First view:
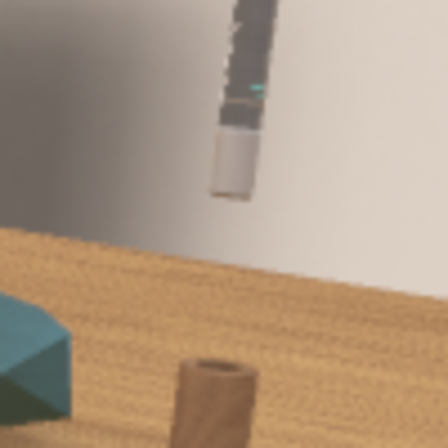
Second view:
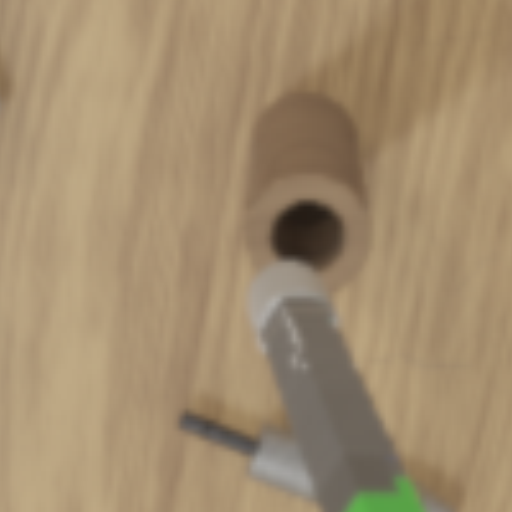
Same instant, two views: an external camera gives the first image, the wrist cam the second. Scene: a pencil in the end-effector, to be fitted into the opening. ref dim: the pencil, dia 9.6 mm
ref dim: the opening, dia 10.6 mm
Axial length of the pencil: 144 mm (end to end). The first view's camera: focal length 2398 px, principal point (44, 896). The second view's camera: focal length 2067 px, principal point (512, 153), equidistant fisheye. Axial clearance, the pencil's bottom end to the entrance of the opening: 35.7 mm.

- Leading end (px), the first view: (229, 198)
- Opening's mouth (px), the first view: (219, 365)
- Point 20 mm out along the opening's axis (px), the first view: (231, 273)
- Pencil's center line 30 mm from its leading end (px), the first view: (250, 50)
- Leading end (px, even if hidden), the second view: (286, 297)
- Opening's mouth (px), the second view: (308, 237)
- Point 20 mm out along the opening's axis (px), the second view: (309, 277)
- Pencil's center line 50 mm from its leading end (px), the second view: (344, 441)
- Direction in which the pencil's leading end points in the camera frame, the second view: [-0.22, -0.21, 0.95]
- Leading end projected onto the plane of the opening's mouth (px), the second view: (286, 223)
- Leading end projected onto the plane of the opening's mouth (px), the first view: (208, 366)
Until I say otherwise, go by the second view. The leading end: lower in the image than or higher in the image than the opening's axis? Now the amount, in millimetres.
Higher, 2 mm
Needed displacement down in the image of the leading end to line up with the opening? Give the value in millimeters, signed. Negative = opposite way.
2
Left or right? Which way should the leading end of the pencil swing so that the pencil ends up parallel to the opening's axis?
Right
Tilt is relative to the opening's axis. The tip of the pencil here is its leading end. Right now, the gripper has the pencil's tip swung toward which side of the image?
Left
